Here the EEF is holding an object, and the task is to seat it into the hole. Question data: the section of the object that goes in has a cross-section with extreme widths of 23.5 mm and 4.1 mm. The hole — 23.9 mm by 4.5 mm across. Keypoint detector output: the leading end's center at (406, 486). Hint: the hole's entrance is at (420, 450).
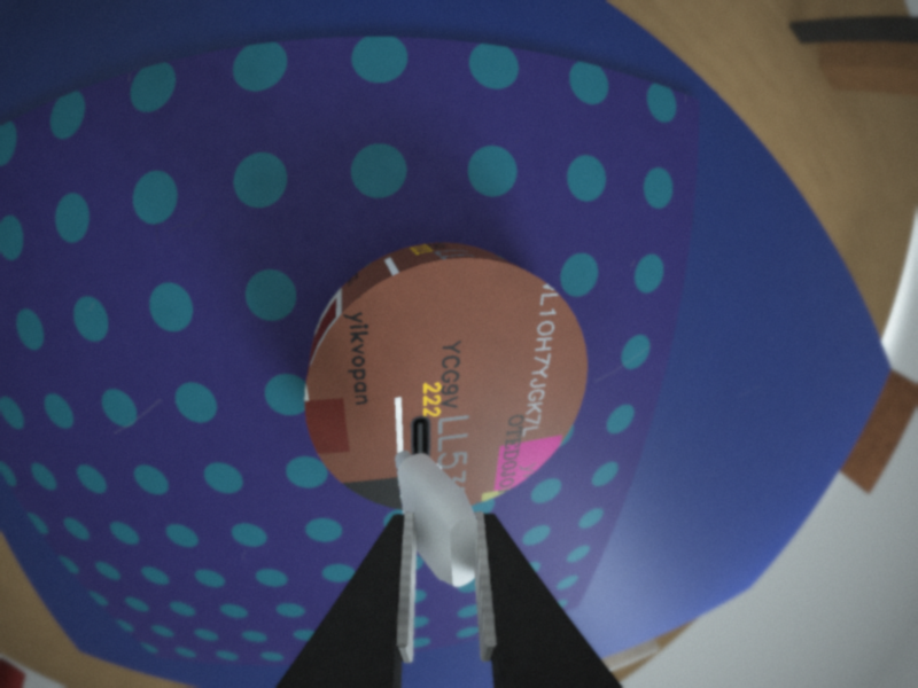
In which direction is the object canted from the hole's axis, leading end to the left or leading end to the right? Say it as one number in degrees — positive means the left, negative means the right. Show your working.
Leading end at (406, 486)
20 mm back along its center line: (444, 532)
If it were straight, that would be at (421, 544)
The difference has a component of 25.8 px to the right
At about 4.38 px/mm, that's 25.8 / 4.38 = 5.9 mm
Its rear end leans asin(5.9 / 20) = 17° that way, so its leading end points to the left
Answer: 17
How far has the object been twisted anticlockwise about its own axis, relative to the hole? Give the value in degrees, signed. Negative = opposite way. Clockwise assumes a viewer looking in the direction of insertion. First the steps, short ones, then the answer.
Across its leading end, its midline runs from (399, 489) to (412, 483)
Matched to the hole, that would run from (399, 488) to (412, 484)
So it's rolled about 2° anticlockwise
Answer: 2
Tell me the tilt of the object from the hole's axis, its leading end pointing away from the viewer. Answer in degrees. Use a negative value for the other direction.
3
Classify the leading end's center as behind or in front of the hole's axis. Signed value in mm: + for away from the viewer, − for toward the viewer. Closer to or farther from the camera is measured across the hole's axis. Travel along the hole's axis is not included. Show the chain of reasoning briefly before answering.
Leading end at (406, 486), hole at (420, 450)
Gap along the axis ≈ 14.9 mm
Pushed straight in, it lands at (397, 452)
Its miss has a component of 4.6 px toward the viewer
Scale that way ≈ 2.58 px/mm
Offset = 4.6 / 2.58 = 1.8 mm
Answer: -1.8
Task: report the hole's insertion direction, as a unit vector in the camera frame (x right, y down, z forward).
[-0.27, -0.38, 0.89]
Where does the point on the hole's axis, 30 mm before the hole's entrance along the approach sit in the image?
(445, 525)
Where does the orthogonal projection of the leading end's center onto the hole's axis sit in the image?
(431, 484)
